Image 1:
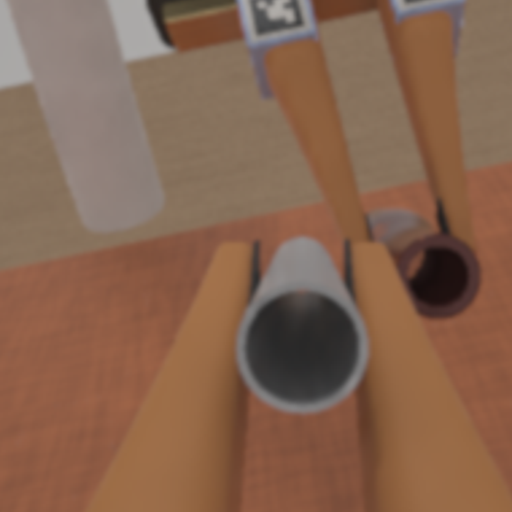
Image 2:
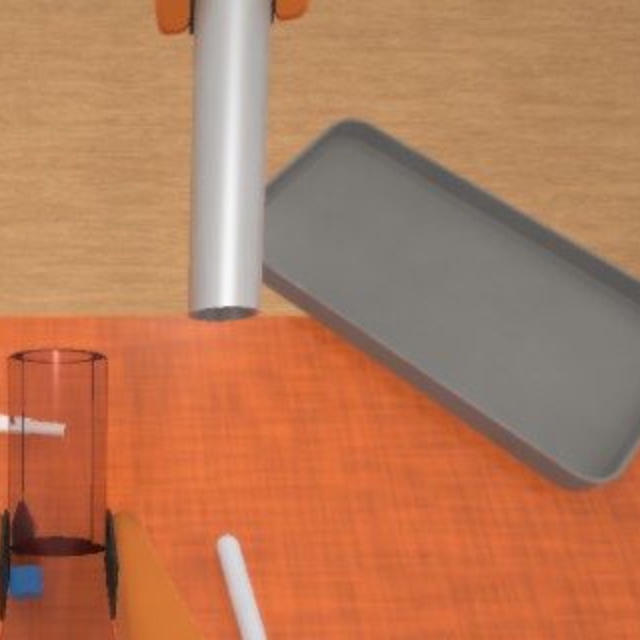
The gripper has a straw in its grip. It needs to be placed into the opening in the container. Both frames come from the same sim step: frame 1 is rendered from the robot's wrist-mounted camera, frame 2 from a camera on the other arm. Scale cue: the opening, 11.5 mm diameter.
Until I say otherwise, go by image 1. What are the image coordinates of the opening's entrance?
(438, 276)

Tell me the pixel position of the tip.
(302, 266)

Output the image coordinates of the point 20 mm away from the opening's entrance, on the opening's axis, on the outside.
(460, 288)

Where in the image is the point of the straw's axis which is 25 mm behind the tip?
(302, 279)

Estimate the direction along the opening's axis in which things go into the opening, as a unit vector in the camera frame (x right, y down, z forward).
[0.00, -0.03, 1.00]

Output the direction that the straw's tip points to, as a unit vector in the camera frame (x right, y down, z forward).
[0.00, -0.03, 1.00]

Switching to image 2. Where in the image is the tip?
(223, 314)

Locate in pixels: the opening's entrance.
(57, 356)

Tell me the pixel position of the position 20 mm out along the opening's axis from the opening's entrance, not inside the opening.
(57, 226)

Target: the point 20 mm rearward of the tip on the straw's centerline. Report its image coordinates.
(227, 171)

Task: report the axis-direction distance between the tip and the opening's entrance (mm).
5.1 mm

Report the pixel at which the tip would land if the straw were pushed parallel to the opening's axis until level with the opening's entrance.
(222, 349)

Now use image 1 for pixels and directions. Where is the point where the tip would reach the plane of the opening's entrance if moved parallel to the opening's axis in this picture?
(302, 264)

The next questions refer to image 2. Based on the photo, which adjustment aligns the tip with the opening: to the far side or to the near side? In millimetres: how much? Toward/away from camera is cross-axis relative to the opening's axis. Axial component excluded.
far side, 4.4 mm

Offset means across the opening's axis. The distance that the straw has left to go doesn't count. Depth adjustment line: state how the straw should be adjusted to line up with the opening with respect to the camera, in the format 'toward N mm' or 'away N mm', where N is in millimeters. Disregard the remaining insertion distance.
away 4.4 mm

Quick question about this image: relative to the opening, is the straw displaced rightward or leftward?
It's displaced rightward.

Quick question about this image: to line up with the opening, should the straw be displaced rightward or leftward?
It should be displaced leftward.

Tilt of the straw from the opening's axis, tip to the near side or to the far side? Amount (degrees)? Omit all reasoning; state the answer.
0 degrees

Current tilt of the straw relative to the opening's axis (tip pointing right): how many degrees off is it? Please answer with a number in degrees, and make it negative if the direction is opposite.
0
